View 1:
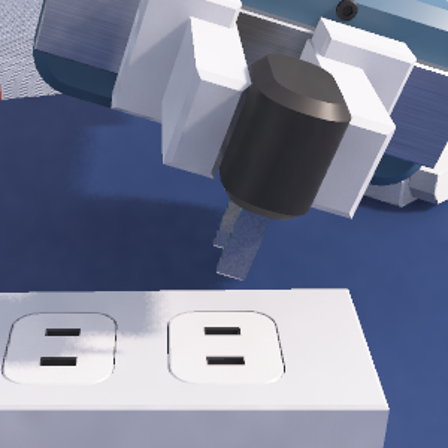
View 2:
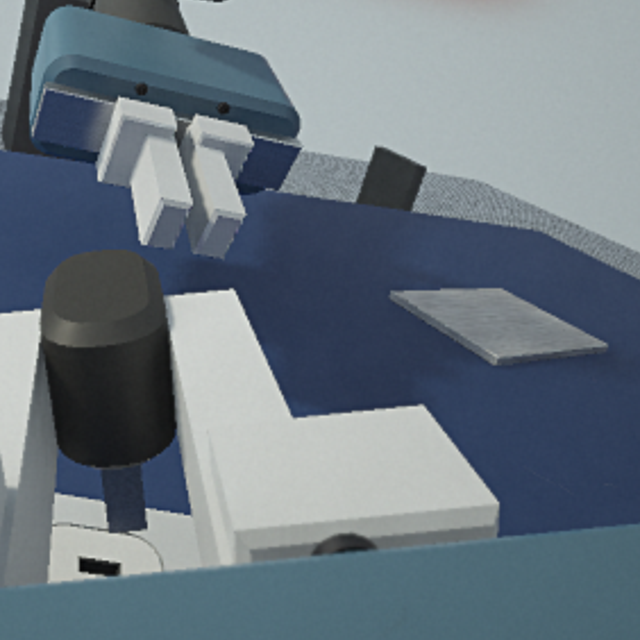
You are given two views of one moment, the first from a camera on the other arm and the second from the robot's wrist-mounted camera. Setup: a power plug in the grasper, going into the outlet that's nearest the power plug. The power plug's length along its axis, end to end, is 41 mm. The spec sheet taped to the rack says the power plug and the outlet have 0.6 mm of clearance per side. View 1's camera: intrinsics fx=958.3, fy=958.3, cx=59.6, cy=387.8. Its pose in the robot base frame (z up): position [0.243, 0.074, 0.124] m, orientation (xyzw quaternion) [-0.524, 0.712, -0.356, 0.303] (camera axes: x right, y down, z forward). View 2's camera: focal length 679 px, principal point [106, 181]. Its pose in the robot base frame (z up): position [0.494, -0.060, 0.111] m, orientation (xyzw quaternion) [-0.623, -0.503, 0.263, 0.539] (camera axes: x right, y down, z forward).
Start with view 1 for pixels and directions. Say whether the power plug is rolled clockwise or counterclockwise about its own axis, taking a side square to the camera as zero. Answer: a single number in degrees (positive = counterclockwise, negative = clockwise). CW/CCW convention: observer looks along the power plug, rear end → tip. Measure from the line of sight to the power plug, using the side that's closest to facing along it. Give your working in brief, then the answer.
Across its tip, its midline runs from [213, 257] to [241, 265]
Square to the camera, that would run from [213, 256] to [241, 267]
So it's rolled about 13° counterclockwise
=> 13
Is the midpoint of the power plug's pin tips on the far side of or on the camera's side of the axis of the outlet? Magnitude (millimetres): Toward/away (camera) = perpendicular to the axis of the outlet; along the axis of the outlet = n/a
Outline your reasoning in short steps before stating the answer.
View 1: tip at [227, 261], outlet at [223, 345]
View 2: tip at [126, 501], outlet at [100, 596]
Let g be the gap along the axis, d the offset away from view 1's camera, and s the offset to the right in view 1
s ≈ 0.0 mm
In view 1 it looks 18.0 mm out along the axis: 0.85 g + 0.53 d = 18.0
In view 2 it looks 14.6 mm out along the axis: 0.68 g - 0.72 d - 0.12 s = 14.6
Solving: g = 21.3 mm, d = -0.2 mm
=> camera's side, 0.2 mm
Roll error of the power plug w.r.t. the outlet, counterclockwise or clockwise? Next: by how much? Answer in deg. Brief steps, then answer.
Across its tip, its midline runs from [213, 257] to [241, 265]
Matched to the outlet, that would run from [213, 257] to [241, 265]
So it's rolled about 0°
=> 0°
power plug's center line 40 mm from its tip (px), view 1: [302, 83]
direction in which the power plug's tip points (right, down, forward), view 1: [-0.26, 0.78, 0.57]
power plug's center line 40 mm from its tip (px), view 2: [101, 288]
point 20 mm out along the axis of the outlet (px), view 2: [124, 507]
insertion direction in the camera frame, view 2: [-0.21, 0.94, 0.28]
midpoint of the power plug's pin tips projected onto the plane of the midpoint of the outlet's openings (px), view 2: [100, 596]
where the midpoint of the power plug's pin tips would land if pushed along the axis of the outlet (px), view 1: [223, 345]
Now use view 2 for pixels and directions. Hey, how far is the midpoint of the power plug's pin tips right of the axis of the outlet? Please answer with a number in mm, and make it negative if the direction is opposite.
0.0
